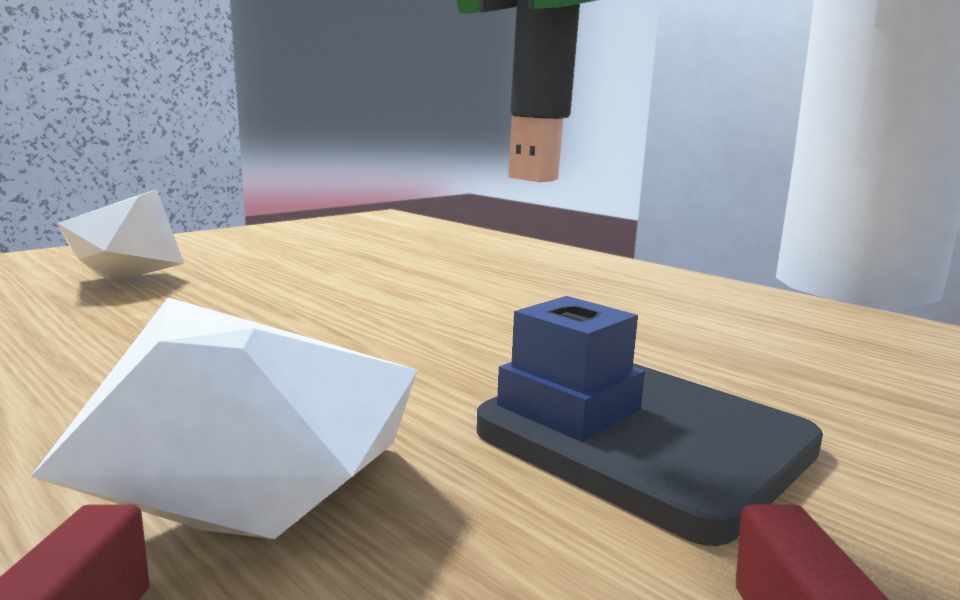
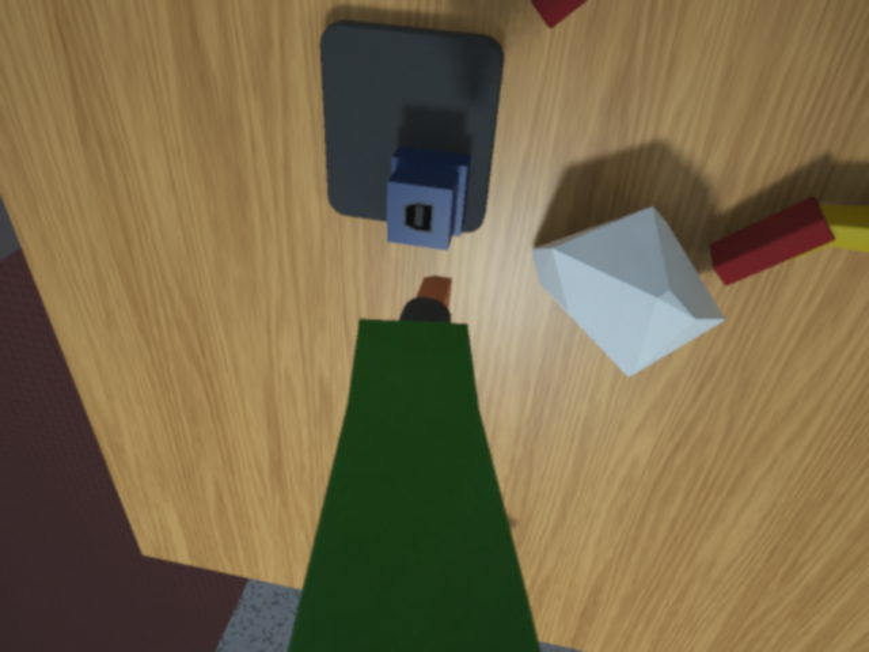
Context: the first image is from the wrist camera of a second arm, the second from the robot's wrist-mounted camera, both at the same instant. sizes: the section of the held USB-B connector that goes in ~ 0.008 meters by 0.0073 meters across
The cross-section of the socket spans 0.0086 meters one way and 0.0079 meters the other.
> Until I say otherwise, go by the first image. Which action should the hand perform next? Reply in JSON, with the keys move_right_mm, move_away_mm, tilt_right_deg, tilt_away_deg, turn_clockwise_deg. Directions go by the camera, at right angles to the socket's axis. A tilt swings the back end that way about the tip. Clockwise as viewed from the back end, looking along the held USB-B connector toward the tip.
{"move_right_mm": 10.1, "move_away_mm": 6.5, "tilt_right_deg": -1, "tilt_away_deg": 0, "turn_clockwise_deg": -1}
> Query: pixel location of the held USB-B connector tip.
(535, 179)
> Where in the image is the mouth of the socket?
(576, 312)
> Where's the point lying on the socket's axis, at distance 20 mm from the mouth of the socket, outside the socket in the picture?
(583, 221)
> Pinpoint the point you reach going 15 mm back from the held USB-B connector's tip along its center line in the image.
(541, 100)
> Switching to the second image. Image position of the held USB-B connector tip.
(437, 288)
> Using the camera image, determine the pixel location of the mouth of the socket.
(418, 217)
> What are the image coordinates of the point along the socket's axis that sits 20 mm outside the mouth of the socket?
(402, 250)
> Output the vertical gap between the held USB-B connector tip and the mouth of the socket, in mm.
29.0
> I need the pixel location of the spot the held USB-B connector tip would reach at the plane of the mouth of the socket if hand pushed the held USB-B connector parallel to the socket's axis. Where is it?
(455, 235)
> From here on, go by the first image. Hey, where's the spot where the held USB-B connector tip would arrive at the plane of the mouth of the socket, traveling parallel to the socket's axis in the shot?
(527, 318)
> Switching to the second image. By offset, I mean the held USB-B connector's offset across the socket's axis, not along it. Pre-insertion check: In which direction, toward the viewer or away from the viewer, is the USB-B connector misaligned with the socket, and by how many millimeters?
Away from the viewer, 0.9 mm
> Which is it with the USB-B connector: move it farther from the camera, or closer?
Move it closer to the camera, 0.9 mm.
